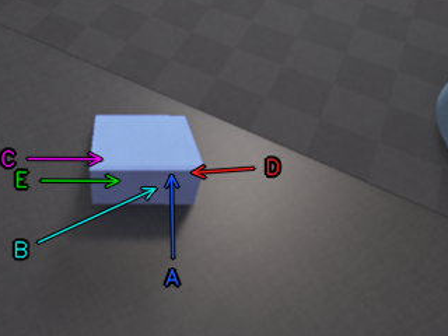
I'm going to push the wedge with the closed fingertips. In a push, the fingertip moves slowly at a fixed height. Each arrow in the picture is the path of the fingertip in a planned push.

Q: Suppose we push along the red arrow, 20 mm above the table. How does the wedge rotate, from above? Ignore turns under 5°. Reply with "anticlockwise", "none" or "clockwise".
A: clockwise
